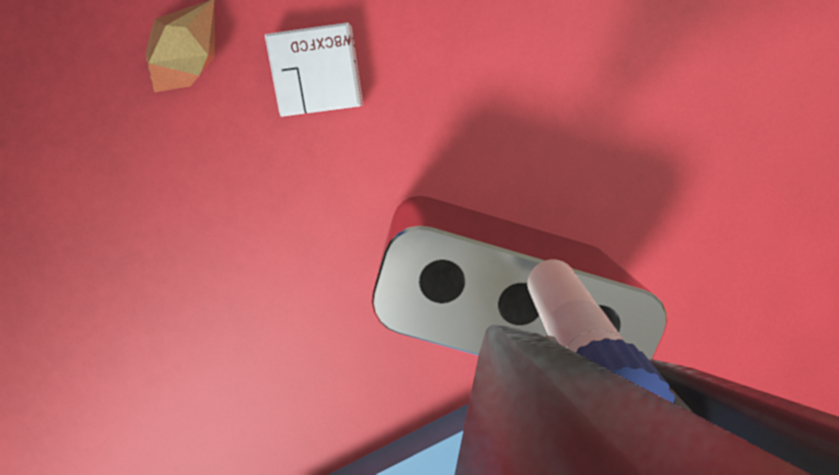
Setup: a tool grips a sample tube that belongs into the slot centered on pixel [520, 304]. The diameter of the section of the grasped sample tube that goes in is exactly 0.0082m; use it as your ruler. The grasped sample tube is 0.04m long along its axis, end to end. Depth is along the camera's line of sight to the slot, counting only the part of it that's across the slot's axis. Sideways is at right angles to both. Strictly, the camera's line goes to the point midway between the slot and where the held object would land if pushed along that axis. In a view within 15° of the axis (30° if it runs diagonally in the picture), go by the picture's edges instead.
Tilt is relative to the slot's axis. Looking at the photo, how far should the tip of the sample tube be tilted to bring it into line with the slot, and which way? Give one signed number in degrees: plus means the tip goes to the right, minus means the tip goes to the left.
-2°

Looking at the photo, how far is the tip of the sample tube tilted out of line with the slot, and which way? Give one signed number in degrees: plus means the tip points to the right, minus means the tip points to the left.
2°

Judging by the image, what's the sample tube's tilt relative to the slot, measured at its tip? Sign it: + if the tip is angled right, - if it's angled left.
2°

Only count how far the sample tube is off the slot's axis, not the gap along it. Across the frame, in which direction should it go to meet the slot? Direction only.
left

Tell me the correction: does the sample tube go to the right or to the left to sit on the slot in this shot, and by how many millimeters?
To the left, 7 millimeters

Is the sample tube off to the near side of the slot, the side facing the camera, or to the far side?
near

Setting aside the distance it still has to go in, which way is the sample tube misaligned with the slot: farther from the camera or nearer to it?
Nearer
